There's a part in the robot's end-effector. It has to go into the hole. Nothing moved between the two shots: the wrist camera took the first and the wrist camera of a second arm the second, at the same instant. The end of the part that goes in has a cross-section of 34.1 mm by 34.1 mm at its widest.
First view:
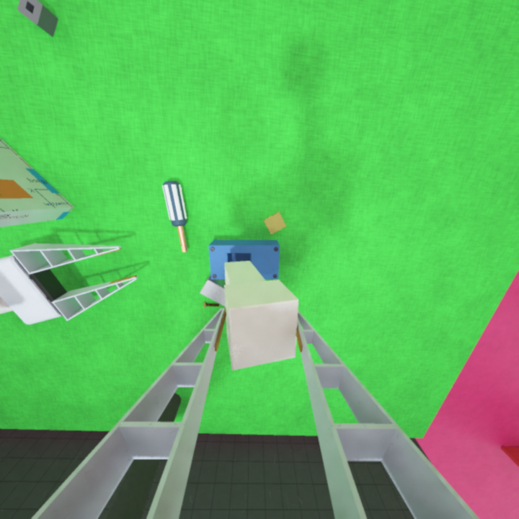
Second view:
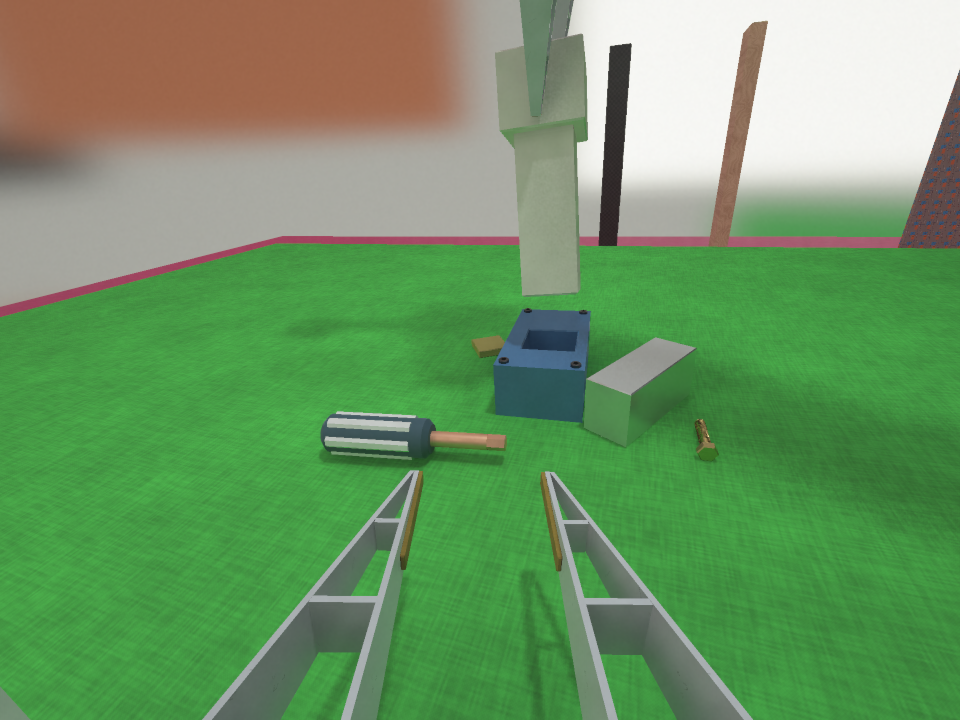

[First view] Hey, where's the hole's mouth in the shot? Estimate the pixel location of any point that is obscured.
(239, 264)

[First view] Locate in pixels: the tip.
(237, 273)

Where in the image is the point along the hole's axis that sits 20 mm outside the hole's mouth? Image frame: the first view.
(238, 269)

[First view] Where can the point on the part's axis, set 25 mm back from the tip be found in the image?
(240, 279)

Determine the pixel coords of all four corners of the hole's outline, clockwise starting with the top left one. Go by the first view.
(227, 253), (250, 253), (250, 274), (228, 274)

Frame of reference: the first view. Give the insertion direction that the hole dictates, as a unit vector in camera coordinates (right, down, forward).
[-0.03, -0.33, 0.95]

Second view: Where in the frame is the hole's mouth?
(550, 339)

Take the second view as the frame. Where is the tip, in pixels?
(552, 293)

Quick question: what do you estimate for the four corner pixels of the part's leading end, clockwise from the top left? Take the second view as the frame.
(524, 297), (532, 293), (578, 290), (575, 294)

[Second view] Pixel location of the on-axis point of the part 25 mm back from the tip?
(551, 254)

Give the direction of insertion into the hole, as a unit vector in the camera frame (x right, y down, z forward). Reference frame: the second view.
[0.06, 0.90, 0.43]

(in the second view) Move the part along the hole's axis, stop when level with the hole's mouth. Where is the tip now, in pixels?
(552, 339)

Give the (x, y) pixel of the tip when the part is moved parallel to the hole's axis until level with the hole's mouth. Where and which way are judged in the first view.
(239, 265)

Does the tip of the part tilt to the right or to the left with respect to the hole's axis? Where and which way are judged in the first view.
left

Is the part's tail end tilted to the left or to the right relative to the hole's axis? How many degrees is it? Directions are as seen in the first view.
12° right

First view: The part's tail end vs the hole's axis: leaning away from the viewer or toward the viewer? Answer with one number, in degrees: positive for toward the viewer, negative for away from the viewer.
7
